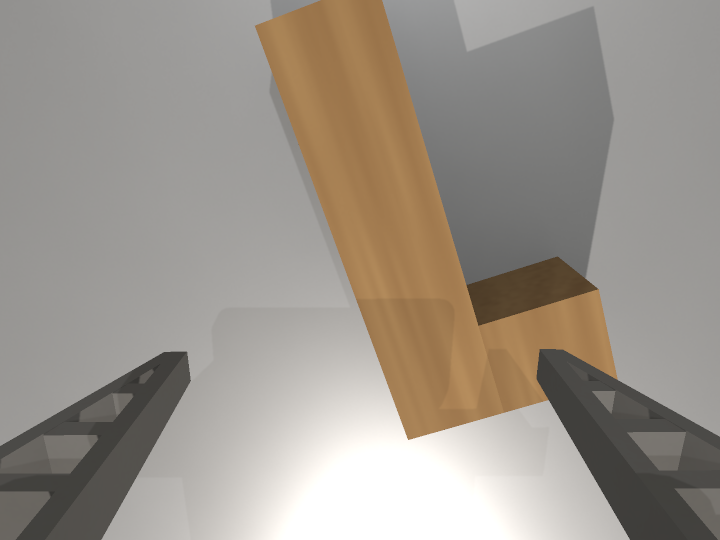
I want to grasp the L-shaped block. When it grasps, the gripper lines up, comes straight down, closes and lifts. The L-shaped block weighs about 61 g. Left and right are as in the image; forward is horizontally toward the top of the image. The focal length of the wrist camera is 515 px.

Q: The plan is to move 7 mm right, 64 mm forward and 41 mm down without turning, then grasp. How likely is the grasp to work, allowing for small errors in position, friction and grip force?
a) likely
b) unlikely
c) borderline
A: a

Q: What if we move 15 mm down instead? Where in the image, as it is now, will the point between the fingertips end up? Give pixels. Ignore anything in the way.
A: (362, 332)

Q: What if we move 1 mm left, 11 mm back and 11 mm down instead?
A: (357, 384)

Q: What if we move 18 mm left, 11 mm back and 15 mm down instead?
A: (285, 376)

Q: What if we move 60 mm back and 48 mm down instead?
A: (362, 460)

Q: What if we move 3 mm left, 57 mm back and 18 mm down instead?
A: (352, 525)

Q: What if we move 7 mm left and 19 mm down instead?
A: (330, 323)

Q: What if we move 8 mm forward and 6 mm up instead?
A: (363, 343)
